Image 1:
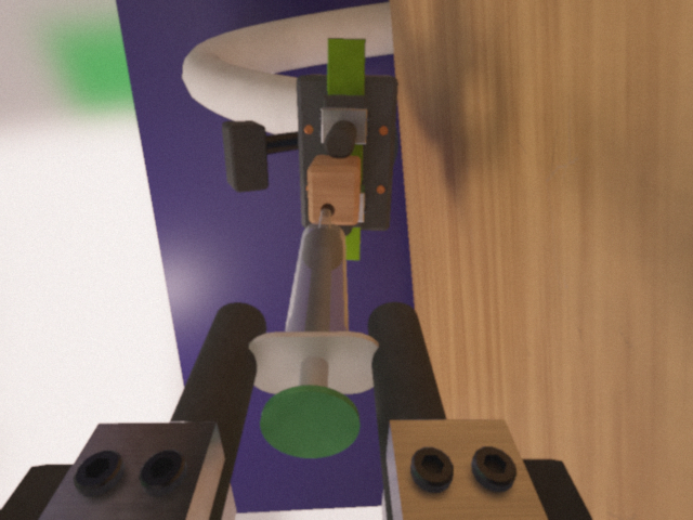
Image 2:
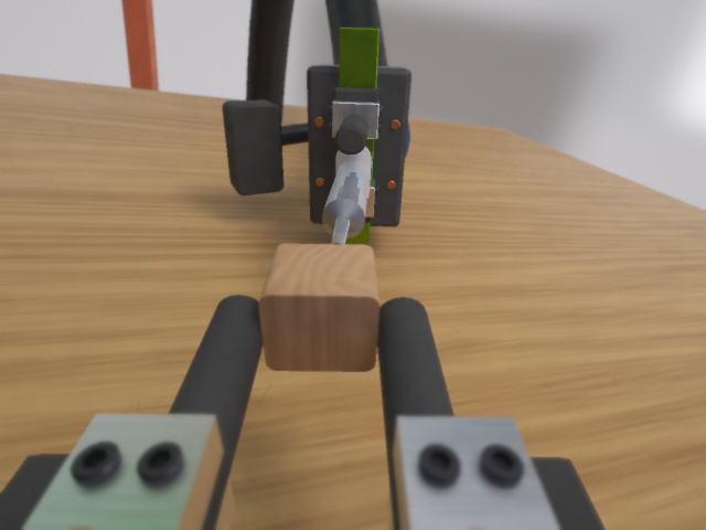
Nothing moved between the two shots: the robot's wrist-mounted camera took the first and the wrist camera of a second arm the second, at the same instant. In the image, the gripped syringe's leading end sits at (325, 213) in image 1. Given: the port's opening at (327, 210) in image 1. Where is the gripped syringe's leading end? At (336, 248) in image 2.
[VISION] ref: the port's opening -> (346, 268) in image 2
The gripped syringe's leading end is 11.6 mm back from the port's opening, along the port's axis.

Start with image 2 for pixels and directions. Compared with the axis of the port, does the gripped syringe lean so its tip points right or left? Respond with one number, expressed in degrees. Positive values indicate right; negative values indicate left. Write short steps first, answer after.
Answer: Tip at (336, 248)
50 mm back along its center line: (348, 196)
If it were straight, that would be at (340, 187)
The difference has a component of 8.7 px right
At about 2.51 px/mm, that's 8.7 / 2.51 = 3.5 mm
Its back end leans asin(3.5 / 50) = 4° that way, so its tip points left
Answer: -4

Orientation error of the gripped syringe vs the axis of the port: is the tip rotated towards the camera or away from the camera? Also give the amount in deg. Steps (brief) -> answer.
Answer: Tip at (336, 248)
50 mm back along its center line: (348, 196)
If it were straight, that would be at (340, 187)
The difference has a component of 8.1 px away from the camera
At about 2.38 px/mm, that's 8.1 / 2.38 = 3.4 mm
Its back end leans asin(3.4 / 50) = 4° that way, so its tip points towards the camera
Answer: 4° towards
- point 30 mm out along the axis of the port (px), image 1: (319, 237)
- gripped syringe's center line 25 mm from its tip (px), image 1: (323, 241)
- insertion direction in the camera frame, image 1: [0.05, -0.43, 0.90]
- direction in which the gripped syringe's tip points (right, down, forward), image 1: [-0.02, -0.49, 0.87]
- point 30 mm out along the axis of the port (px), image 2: (346, 221)
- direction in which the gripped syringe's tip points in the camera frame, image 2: [-0.06, 0.45, -0.89]
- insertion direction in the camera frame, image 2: [0.01, 0.52, -0.86]
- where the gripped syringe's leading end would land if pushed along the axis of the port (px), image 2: (335, 269)
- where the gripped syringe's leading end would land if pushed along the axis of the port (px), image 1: (328, 204)

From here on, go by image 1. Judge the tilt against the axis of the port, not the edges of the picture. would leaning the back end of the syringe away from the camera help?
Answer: no
